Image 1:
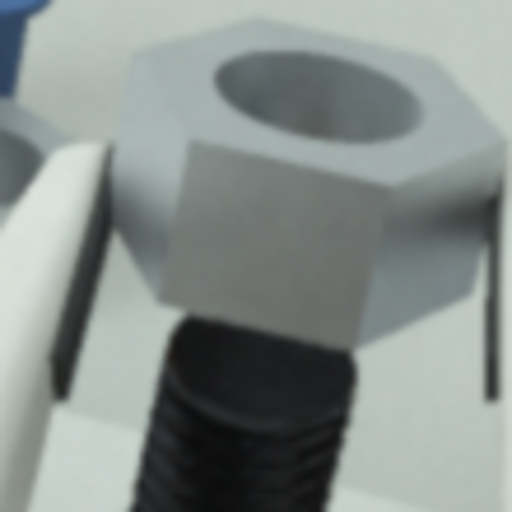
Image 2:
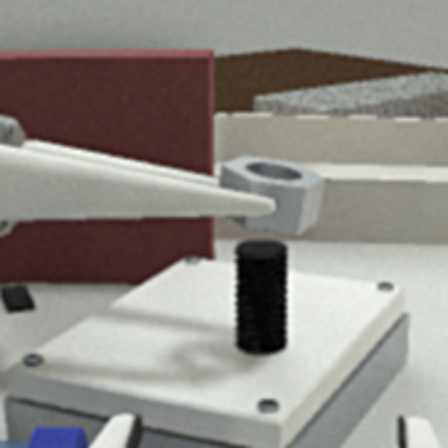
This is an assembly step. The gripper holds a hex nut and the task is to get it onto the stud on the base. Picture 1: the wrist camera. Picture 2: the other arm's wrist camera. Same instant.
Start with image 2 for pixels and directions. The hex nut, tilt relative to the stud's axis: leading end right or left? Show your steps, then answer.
Leading end at (266,217)
10 mm back along its center line: (271,183)
If it were straight, that would be at (266,182)
The difference has a component of 5.7 px right
At about 3.56 px/mm, that's 5.7 / 3.56 = 1.6 mm
Its rear end leans asin(1.6 / 10) = 9° that way, so its leading end points left
Answer: left
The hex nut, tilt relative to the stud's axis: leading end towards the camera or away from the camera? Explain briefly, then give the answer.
If it were straight, the hex nut would be seen about 74° from end-on
It's seen about 73° from end-on
Its rear end leans 74 - 73 = 1° towards the camera, so its leading end points away from the camera
Answer: away
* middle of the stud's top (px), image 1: (264,355)
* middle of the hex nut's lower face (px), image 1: (286,254)
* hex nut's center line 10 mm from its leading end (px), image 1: (311,138)
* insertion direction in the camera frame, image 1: [-0.23, 0.89, 0.40]
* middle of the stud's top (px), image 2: (261,246)
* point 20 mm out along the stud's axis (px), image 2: (261,178)
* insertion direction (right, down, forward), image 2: [-0.03, 0.96, 0.29]
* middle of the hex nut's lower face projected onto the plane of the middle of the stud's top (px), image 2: (265,247)
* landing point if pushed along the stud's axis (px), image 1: (265,345)
